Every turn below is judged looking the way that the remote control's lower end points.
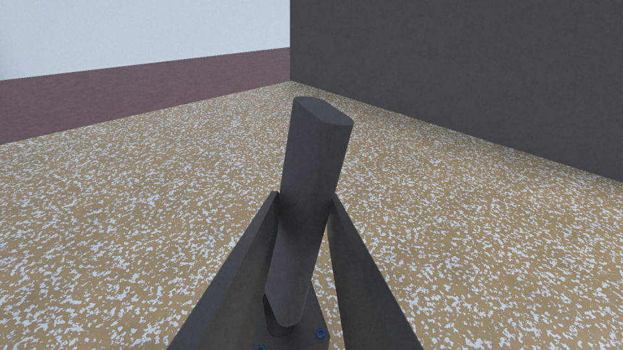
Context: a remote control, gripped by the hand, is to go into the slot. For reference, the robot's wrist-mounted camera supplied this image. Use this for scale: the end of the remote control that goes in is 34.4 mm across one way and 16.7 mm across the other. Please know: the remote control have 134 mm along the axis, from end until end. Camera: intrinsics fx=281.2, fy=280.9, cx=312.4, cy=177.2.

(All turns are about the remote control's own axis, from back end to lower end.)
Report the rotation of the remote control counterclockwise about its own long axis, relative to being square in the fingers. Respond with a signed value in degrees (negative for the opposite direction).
28
